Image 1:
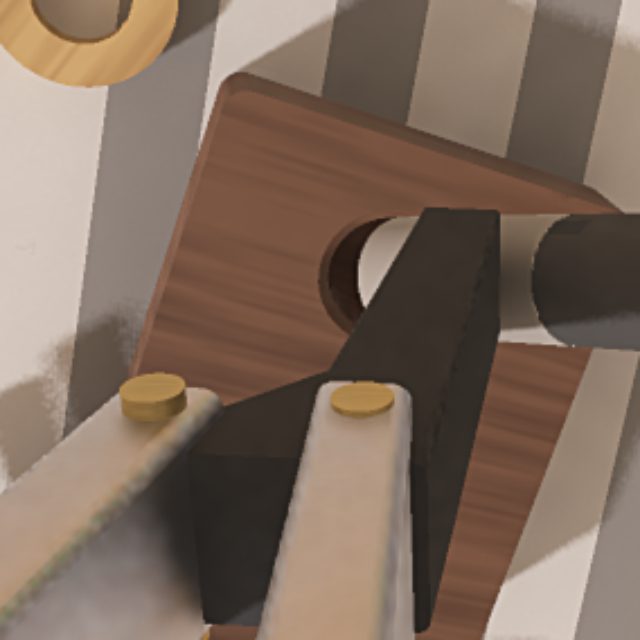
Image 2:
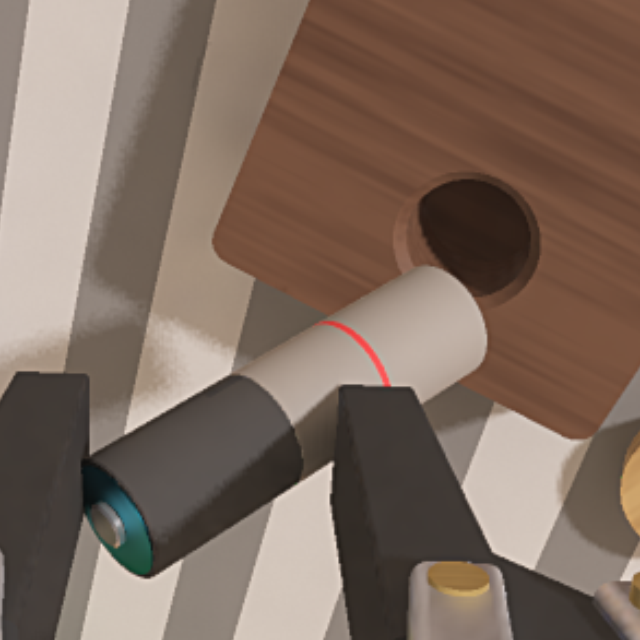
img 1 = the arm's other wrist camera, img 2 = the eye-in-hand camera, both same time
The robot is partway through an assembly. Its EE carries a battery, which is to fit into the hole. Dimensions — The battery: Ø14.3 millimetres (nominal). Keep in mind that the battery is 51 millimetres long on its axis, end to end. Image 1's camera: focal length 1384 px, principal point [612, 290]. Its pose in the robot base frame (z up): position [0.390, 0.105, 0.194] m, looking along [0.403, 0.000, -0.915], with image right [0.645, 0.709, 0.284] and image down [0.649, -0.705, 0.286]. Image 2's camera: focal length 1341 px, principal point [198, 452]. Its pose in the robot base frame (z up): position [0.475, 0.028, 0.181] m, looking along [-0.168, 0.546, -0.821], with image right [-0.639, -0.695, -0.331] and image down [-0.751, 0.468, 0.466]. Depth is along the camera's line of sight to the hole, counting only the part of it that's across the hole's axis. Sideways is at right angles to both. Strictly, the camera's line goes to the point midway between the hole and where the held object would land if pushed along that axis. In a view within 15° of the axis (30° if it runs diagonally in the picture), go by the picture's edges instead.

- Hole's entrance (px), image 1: [390, 278]
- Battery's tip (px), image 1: [403, 275]
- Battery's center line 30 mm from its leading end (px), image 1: [580, 280]
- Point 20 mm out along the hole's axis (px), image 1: [413, 325]
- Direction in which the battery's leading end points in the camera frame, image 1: [-0.73, -0.02, 0.68]
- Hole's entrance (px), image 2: [465, 243]
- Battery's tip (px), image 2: [443, 319]
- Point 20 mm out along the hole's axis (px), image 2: [436, 302]
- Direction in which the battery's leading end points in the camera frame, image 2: [0.77, -0.46, 0.45]
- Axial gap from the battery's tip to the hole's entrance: 14 mm
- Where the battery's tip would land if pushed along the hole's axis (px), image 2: [463, 276]
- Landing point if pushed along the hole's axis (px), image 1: [387, 245]

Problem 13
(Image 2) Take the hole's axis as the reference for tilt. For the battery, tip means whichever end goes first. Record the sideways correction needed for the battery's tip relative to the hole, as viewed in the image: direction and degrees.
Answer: Left, 25.6°

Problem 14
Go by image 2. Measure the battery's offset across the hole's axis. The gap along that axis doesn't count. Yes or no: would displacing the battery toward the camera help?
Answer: Yes

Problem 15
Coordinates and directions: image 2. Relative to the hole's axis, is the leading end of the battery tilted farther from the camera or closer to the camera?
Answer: Closer
